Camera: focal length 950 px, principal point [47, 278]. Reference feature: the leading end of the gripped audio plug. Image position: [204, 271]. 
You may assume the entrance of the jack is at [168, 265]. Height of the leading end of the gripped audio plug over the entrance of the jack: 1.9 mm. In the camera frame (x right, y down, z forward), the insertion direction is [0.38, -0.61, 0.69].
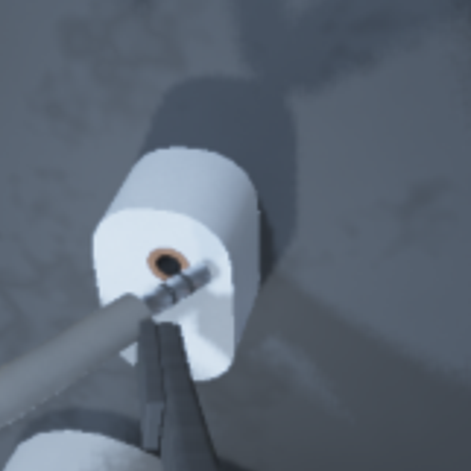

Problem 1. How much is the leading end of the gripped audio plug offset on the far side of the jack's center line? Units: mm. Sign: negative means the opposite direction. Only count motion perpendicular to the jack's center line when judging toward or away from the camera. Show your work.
Tip at [204, 271], jack at [168, 265]
Gap along the axis ≈ 1.9 mm
Pushed straight in, it lands at [208, 263]
Its miss has a component of 18.0 px towards the camera
Scale that way ≈ 5.11 px/mm
Offset = 18.0 / 5.11 = 3.5 mm
Answer: -3.5

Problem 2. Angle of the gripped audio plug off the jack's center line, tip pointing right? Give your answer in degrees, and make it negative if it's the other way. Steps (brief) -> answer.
Tip at [204, 271]
30 mm back along its center line: [47, 368]
If it were straight, that would be at [138, 421]
The difference has a component of 105.5 px left
At about 8.04 px/mm, that's 105.5 / 8.04 = 13.1 mm
Its rear end leans asin(13.1 / 30) = 26° that way, so its tip points right
Answer: 26
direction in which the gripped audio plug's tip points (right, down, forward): [0.75, -0.42, 0.51]
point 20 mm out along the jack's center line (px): [124, 355]
